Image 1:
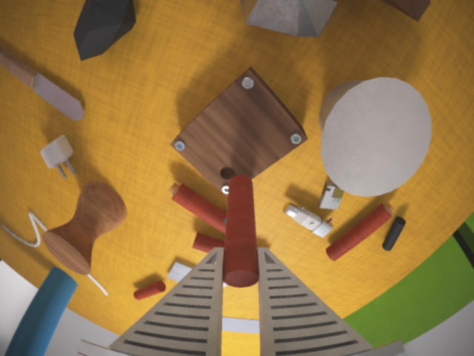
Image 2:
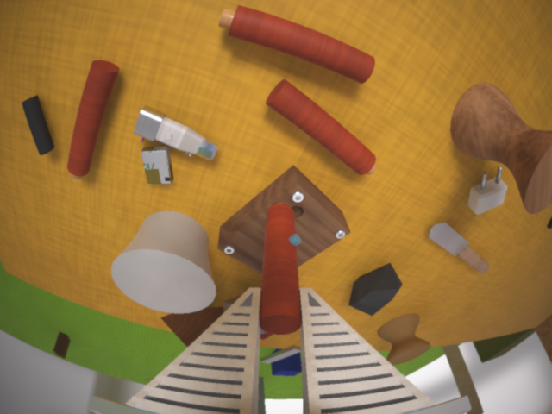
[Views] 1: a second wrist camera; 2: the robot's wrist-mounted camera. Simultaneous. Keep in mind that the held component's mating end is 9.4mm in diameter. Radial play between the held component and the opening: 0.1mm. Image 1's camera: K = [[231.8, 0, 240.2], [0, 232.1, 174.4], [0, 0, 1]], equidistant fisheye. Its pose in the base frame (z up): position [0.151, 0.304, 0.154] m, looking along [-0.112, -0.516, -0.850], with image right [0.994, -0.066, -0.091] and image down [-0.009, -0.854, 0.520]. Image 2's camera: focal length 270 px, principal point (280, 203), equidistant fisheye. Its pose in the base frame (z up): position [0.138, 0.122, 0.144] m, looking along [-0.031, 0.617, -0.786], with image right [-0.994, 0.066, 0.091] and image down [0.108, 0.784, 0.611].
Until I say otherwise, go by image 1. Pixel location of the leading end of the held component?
(240, 179)

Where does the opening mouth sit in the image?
(227, 173)

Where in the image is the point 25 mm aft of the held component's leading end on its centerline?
(240, 204)

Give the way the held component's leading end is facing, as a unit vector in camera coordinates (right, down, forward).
[0.00, -0.57, 0.82]

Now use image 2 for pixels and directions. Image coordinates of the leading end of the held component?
(280, 209)

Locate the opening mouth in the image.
(295, 212)

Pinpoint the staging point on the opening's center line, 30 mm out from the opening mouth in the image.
(303, 249)

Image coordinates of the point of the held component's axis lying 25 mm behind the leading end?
(280, 237)

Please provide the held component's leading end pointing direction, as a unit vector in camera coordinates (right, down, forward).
[0.00, -0.57, 0.82]

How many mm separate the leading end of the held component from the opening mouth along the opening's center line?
0.6 mm

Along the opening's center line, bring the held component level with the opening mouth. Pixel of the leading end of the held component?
(280, 208)

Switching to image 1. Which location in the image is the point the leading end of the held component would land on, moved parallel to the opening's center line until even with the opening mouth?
(240, 179)

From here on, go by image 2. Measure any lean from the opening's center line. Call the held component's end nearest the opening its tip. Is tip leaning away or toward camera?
away

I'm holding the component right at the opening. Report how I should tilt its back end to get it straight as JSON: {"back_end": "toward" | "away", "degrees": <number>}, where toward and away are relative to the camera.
{"back_end": "away", "degrees": 4}

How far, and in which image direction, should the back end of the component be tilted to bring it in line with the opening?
5° to the right

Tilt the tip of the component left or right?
Left

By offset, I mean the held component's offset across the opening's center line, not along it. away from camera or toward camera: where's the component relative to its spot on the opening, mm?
toward camera, 5.3 mm

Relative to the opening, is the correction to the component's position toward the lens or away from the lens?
Away from the lens

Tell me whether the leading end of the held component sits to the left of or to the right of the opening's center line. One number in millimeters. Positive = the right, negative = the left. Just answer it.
-8.4

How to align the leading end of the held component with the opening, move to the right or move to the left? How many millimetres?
8.4 mm right

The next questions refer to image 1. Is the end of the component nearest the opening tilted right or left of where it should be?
left

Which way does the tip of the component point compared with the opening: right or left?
Left
